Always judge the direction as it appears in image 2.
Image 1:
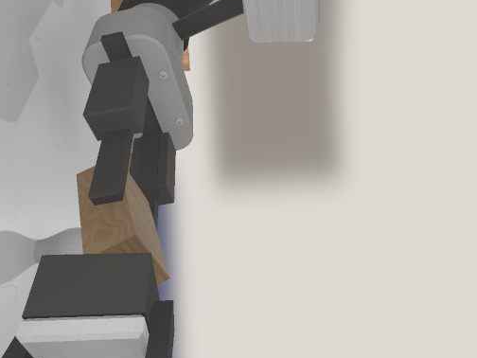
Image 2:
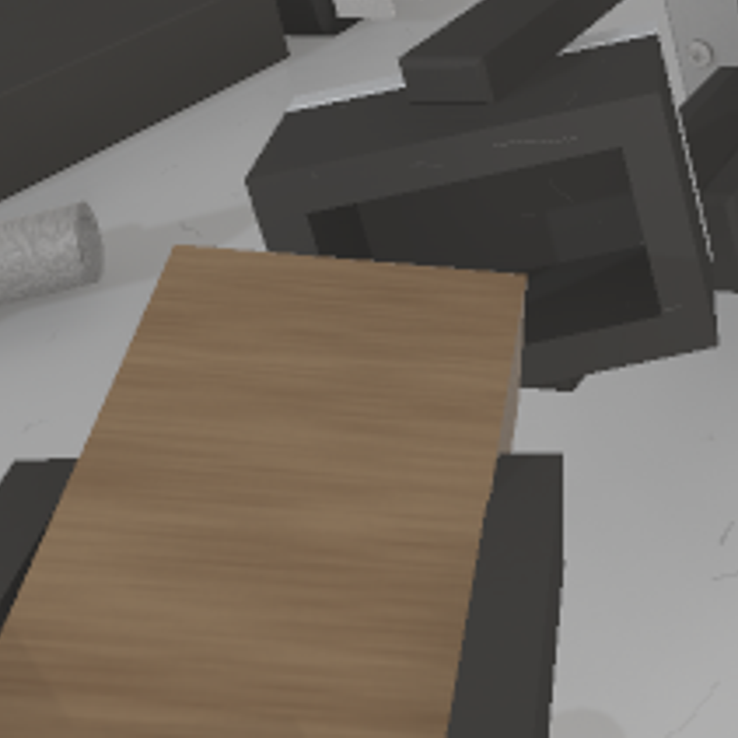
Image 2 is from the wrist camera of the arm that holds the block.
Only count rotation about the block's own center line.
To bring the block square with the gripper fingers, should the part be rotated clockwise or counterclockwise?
Counterclockwise
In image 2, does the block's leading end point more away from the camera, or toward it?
Away
